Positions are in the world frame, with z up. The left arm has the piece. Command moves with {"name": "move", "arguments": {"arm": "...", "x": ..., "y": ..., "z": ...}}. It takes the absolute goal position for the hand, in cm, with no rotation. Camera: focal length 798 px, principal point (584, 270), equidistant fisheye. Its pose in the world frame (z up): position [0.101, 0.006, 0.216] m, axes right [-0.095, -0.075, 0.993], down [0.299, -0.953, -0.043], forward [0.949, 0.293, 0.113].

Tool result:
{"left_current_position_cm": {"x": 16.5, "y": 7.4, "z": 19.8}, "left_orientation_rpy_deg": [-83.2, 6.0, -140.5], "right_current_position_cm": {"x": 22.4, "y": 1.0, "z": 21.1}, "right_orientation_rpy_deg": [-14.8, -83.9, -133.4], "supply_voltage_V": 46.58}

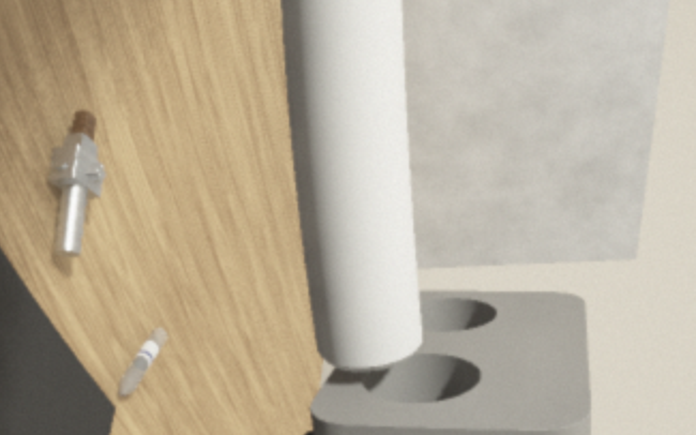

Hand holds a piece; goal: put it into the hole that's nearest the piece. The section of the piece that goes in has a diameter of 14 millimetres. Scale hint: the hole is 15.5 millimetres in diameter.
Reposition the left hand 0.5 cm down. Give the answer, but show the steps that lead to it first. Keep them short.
Now at {"x": 16.5, "y": 7.4, "z": 19.8}
Move by {"x": 0.0, "y": 0.0, "z": -0.5}
x: 16.5 + 0.0 = 16.5
y: 7.4 + 0.0 = 7.4
z: 19.8 - 0.5 = 19.3
Answer: {"name": "move", "arguments": {"arm": "left", "x": 16.5, "y": 7.4, "z": 19.3}}
